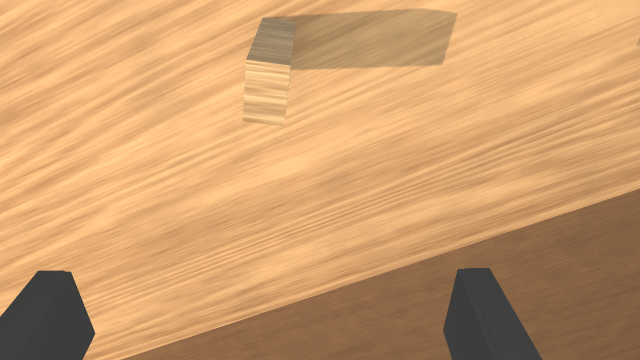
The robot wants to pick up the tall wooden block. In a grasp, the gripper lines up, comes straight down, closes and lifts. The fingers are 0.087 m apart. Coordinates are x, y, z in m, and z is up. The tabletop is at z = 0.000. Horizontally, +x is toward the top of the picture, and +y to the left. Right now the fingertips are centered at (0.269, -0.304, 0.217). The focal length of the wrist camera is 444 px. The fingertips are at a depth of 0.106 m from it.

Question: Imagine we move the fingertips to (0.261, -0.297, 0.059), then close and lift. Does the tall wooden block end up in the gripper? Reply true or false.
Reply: true

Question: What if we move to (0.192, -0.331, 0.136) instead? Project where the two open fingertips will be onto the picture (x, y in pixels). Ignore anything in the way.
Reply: (257, 283) and (435, 282)

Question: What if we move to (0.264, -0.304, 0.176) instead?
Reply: (142, 216) and (413, 215)

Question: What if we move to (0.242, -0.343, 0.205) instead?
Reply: (263, 334) and (555, 331)

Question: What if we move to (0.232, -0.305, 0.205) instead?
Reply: (140, 358) and (424, 355)

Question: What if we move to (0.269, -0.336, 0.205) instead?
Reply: (230, 267) and (561, 265)
